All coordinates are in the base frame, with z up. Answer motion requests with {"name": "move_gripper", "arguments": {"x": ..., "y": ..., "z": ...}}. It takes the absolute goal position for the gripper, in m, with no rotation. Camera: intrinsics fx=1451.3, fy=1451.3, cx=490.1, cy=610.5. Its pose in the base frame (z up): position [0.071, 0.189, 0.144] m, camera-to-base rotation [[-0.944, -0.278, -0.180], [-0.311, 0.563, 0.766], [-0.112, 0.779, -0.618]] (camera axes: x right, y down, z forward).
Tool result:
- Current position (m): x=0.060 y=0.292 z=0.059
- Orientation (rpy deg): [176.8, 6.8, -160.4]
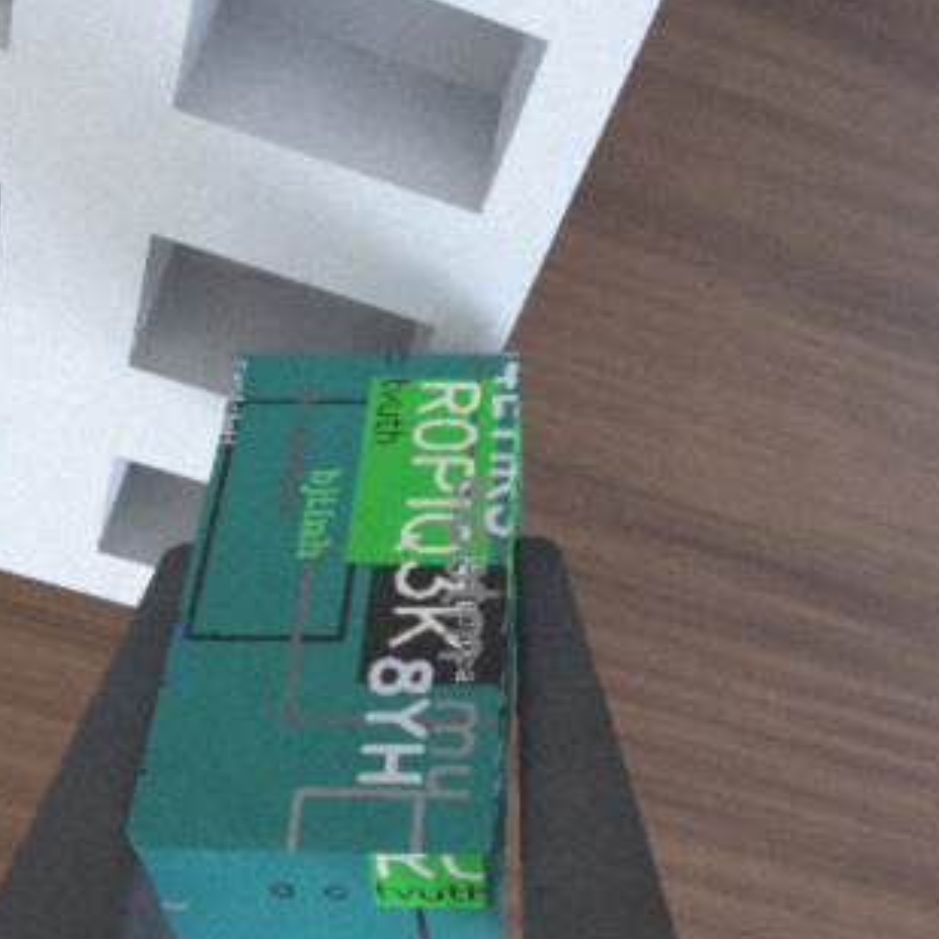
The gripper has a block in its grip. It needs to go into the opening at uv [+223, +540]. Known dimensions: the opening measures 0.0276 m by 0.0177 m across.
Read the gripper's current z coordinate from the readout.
0.059 m
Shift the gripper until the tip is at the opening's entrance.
{"name": "move_gripper", "arguments": {"x": 0.072, "y": 0.322, "z": 0.056}}
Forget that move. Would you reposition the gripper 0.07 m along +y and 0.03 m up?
{"name": "move_gripper", "arguments": {"x": 0.060, "y": 0.362, "z": 0.089}}
